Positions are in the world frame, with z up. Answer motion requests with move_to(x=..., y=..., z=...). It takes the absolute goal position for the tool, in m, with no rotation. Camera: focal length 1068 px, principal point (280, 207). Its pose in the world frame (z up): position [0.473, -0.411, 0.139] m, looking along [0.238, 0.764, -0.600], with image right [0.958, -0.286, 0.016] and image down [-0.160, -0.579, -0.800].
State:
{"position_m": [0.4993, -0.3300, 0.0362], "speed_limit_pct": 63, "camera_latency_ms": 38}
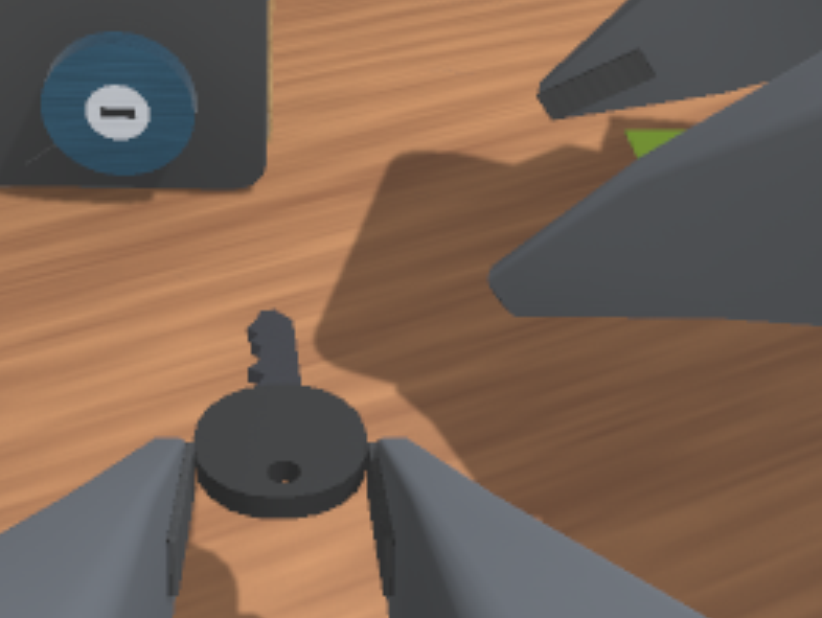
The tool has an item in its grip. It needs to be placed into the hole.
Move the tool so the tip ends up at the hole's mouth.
move_to(x=0.4891, y=-0.2556, z=0.0285)
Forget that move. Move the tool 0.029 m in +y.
move_to(x=0.4993, y=-0.3010, z=0.0362)
